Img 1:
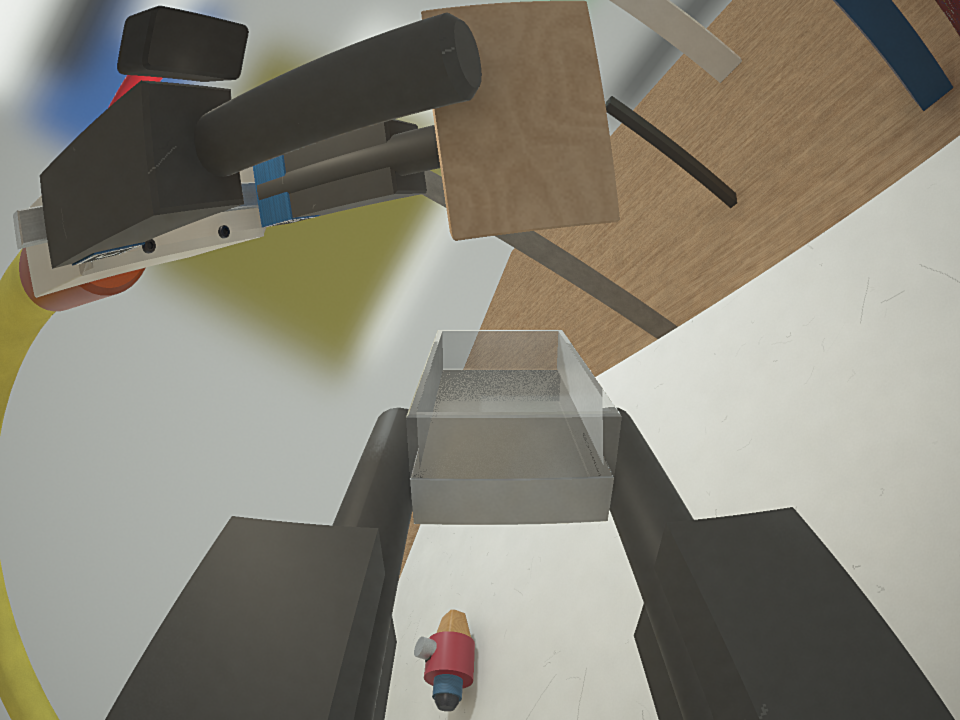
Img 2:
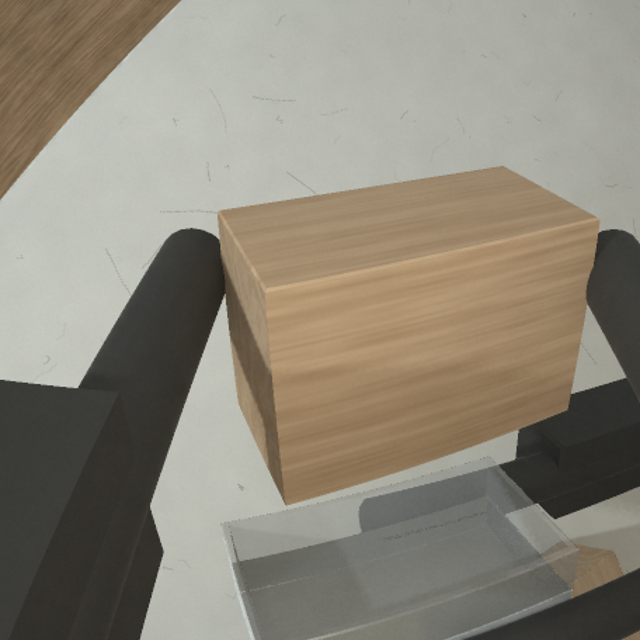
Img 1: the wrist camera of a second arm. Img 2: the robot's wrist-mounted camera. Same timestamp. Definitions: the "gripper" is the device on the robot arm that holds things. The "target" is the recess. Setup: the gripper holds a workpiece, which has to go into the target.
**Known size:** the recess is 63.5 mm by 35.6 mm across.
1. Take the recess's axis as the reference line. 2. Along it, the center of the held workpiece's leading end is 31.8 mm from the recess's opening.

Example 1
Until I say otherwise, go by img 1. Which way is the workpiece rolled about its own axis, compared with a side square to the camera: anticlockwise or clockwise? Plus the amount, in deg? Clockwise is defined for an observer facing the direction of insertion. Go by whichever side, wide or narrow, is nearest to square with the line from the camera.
8° anticlockwise

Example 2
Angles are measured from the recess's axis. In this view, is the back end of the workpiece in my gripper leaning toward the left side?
Yes

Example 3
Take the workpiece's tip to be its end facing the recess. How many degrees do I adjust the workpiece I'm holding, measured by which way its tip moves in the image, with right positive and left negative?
-8°

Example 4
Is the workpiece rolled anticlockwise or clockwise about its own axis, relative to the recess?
anticlockwise

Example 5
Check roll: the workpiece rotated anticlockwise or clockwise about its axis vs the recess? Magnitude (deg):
4° anticlockwise

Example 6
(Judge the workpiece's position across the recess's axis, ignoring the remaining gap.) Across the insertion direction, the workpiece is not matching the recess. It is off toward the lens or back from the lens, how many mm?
Toward the lens, 3.5 mm.

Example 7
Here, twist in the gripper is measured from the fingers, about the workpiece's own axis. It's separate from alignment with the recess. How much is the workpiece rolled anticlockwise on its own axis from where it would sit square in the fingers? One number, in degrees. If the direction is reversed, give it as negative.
24

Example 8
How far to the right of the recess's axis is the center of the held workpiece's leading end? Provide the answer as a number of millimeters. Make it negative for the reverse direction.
1.7

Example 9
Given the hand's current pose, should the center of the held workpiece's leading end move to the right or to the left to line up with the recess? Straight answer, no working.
left
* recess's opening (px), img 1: (506, 361)
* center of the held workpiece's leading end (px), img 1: (515, 228)
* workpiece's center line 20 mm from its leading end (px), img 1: (503, 140)
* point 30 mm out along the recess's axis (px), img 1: (507, 235)
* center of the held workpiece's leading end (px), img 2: (403, 412)
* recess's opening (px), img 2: (393, 543)
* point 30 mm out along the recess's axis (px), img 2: (388, 429)
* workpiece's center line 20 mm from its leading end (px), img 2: (406, 325)
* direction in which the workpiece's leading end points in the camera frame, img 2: [-0.02, 0.94, 0.34]
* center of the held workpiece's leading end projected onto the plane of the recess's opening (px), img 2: (407, 534)
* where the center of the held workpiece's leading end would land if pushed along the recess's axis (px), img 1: (513, 365)

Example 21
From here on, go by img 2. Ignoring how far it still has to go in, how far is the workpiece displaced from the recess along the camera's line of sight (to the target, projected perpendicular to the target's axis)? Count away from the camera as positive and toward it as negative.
+2.7 mm

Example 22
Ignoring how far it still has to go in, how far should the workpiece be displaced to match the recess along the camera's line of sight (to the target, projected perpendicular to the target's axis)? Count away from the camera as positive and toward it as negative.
-2.7 mm
